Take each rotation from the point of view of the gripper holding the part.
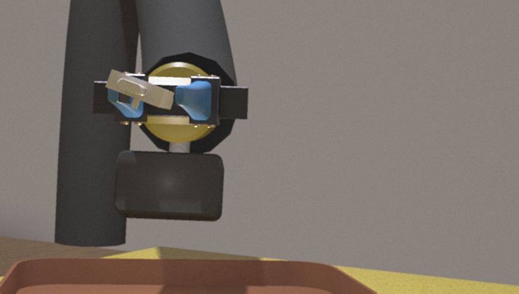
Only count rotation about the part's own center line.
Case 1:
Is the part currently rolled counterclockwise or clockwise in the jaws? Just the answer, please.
Counterclockwise
